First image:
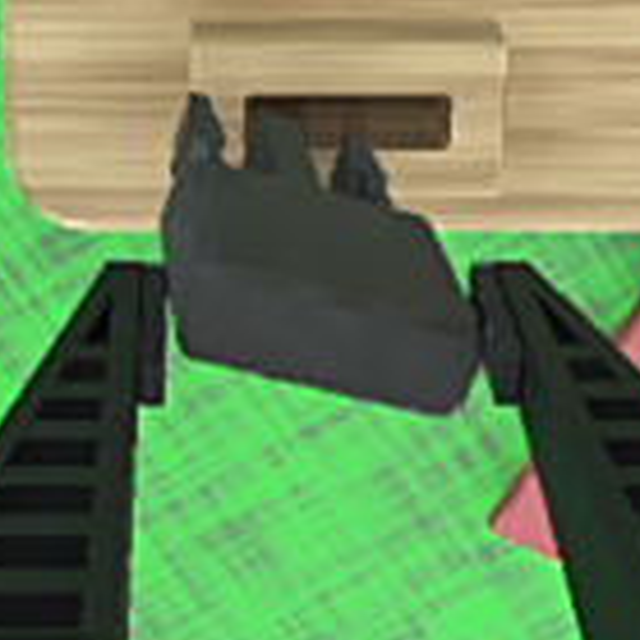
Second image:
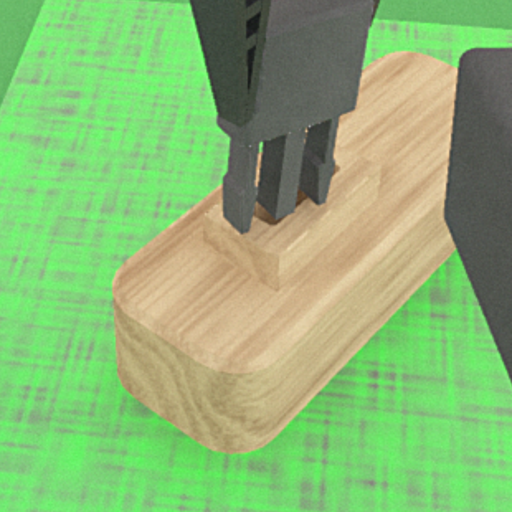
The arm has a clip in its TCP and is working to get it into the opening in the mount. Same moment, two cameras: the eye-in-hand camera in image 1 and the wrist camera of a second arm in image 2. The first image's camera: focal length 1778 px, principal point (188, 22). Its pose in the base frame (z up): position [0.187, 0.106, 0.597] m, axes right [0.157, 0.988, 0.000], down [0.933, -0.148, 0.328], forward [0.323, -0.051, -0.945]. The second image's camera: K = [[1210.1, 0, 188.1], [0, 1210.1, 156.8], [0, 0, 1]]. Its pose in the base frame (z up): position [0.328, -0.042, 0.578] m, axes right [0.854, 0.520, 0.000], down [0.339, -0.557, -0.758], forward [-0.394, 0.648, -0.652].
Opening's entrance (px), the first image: (347, 122)
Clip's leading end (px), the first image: (269, 140)
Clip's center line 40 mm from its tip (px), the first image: (330, 333)
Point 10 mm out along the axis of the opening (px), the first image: (355, 161)
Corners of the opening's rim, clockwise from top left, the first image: (243, 92), (453, 92), (450, 151), (242, 151)
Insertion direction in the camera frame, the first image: [0.00, -0.33, 0.94]
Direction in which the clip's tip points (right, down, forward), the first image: [-0.08, -0.33, 0.94]
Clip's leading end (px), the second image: (274, 208)
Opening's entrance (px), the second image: (294, 188)
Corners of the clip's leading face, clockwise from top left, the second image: (221, 215), (306, 184), (326, 202), (240, 234)
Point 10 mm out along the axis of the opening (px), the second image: (298, 147)
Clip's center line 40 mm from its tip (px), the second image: (299, 17)
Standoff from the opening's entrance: 0.16 cm
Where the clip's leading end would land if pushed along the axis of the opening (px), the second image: (274, 215)
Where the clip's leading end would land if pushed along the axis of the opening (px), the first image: (268, 134)

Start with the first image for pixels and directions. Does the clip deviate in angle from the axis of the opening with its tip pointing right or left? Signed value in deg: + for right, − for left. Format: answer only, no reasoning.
-4.6

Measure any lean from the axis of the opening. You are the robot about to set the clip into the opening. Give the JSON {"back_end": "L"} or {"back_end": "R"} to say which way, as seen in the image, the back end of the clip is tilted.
{"back_end": "R"}

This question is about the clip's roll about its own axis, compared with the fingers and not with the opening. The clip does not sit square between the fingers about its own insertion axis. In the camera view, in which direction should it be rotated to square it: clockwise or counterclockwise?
Counterclockwise

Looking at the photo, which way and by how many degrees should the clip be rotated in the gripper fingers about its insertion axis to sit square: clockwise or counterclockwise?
counterclockwise, 17.8°

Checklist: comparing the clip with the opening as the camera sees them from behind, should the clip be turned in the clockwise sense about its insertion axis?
No

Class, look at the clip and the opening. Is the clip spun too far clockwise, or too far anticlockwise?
clockwise

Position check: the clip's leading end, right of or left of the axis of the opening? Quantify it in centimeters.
Left, 0.82 cm

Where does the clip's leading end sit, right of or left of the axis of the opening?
Left

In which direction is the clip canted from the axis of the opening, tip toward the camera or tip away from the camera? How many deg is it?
Toward, 1.1°

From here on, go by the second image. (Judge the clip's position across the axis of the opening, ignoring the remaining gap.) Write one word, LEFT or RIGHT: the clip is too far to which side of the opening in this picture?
LEFT
